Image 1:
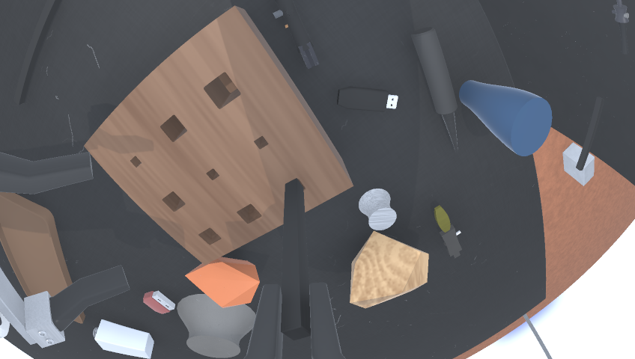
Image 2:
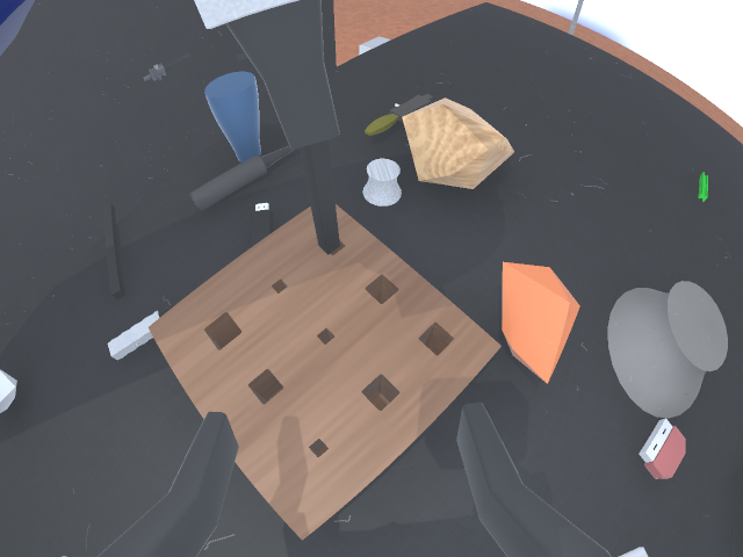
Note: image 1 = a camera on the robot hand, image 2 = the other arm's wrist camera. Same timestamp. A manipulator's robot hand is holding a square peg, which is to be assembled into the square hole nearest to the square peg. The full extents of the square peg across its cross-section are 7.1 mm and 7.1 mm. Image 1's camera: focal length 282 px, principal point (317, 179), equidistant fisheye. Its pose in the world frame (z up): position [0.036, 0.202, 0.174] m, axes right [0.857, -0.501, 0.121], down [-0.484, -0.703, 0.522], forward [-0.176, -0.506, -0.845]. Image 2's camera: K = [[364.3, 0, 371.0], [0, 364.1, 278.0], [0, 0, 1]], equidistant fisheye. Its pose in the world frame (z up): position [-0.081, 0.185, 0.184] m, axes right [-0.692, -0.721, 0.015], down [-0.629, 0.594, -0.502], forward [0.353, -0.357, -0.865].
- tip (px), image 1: (294, 185)
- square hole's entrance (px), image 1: (295, 187)
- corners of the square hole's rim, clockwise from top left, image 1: (285, 186), (298, 179), (305, 189), (293, 195)
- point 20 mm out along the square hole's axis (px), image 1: (298, 211)
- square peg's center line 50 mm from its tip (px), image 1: (295, 256)
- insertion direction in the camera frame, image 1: [-0.12, -0.52, 0.84]
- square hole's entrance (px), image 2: (333, 245)
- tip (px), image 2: (329, 245)
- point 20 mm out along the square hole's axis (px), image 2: (330, 216)
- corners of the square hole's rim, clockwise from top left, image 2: (322, 245), (334, 235), (345, 245), (332, 254)
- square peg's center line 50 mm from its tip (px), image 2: (317, 166)
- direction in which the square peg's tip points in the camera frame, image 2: [-0.01, 0.46, 0.89]
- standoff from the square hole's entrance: 1 mm
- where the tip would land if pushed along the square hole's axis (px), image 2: (329, 247)
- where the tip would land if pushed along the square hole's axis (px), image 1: (294, 184)
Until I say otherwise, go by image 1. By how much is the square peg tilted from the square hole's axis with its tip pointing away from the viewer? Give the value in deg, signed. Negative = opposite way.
1
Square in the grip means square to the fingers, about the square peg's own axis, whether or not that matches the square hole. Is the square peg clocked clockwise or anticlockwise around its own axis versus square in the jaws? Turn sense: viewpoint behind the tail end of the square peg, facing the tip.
anticlockwise
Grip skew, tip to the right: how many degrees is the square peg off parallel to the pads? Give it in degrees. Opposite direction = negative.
-1
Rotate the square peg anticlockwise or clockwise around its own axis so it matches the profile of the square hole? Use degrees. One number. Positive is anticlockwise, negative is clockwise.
1
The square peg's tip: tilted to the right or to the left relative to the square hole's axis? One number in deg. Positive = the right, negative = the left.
3
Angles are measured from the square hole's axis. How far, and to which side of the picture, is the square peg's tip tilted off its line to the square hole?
3° to the right
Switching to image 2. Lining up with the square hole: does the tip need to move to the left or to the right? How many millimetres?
right, 2 mm
